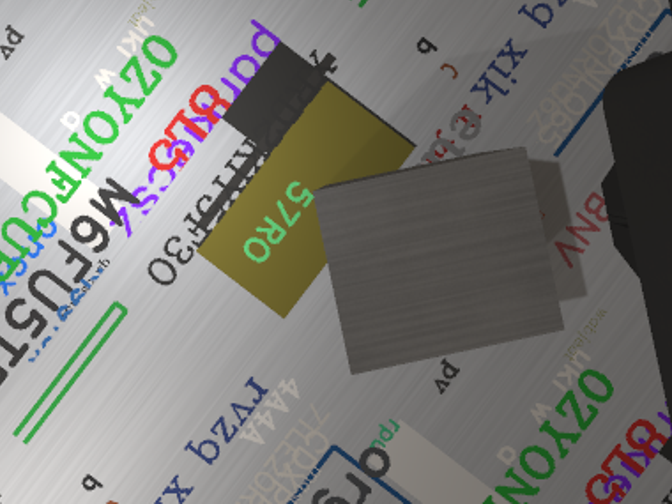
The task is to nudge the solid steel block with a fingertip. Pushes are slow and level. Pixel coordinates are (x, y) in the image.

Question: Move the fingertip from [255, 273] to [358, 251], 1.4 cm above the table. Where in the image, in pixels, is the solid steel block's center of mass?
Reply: [425, 244]

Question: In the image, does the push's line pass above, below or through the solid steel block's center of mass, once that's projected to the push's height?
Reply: Through it

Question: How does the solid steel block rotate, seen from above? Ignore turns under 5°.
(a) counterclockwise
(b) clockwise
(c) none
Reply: c
